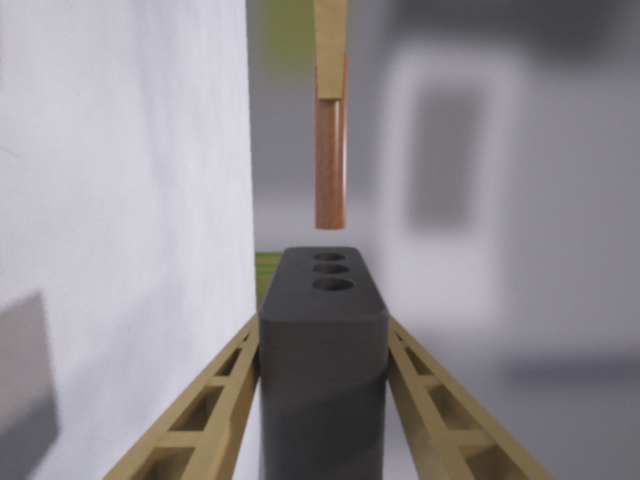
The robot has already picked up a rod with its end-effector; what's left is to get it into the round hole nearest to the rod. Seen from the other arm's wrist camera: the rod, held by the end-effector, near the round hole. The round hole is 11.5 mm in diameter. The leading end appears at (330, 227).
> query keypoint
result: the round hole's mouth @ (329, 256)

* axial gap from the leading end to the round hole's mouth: 9.8 mm
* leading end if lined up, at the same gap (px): (329, 228)
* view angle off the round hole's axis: 76 deg
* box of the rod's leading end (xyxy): [314, 225, 346, 229]
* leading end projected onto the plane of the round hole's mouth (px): (330, 255)
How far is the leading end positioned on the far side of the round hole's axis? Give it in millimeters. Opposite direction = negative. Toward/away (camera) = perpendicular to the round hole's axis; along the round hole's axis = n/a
2.1
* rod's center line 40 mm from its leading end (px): (330, 108)
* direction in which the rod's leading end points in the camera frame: [0.00, 0.99, 0.17]
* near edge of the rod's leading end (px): (330, 230)
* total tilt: 2 deg
